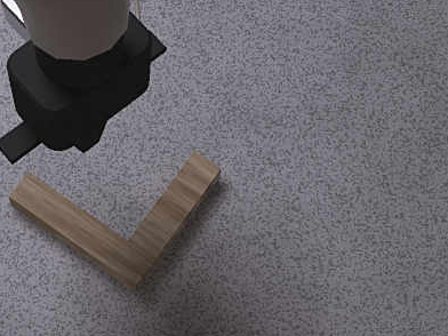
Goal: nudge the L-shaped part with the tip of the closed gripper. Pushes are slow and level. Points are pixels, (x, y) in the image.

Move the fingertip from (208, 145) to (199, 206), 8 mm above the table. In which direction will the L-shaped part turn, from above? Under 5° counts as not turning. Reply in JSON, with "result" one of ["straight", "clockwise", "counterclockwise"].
{"result": "clockwise"}

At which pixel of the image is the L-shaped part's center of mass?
(121, 221)

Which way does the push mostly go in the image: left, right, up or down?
down
